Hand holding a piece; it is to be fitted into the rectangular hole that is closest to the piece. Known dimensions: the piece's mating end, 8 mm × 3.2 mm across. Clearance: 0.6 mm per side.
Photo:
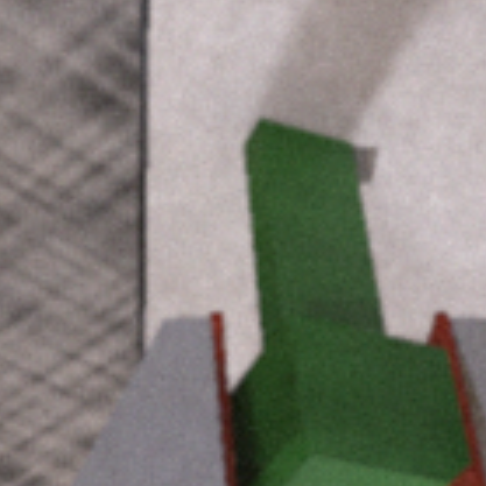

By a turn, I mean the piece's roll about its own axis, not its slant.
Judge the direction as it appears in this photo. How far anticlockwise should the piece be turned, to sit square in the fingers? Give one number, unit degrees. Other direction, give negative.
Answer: +20
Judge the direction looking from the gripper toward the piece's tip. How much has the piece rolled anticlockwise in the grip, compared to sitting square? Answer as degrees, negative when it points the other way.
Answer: -20
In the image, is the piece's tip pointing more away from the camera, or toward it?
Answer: Away
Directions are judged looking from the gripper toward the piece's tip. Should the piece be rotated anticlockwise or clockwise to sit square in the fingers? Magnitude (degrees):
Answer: Anticlockwise, 20°
